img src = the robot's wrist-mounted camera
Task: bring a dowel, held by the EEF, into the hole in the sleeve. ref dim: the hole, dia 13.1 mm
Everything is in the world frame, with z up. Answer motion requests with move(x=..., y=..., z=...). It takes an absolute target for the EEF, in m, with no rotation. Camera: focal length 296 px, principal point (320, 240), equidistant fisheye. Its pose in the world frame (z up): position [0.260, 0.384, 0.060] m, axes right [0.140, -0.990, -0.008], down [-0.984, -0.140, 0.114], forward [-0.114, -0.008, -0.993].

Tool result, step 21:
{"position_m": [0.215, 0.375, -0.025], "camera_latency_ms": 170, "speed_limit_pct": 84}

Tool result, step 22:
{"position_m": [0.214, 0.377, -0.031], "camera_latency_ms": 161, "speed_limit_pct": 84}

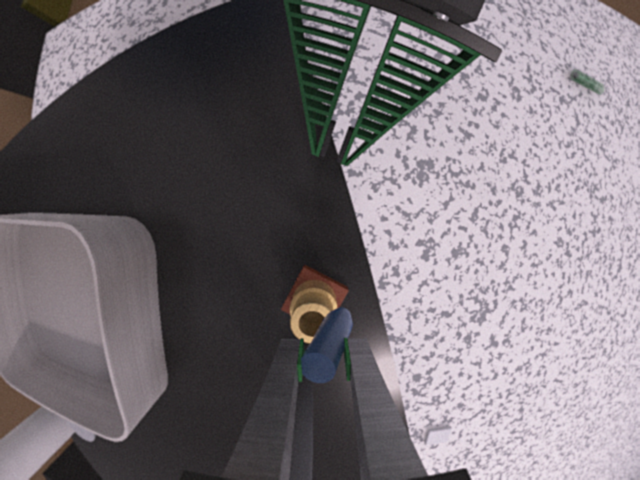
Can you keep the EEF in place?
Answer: move(x=0.214, y=0.377, z=-0.031)
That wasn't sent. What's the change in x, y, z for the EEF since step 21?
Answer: [-0.001, 0.002, -0.006]
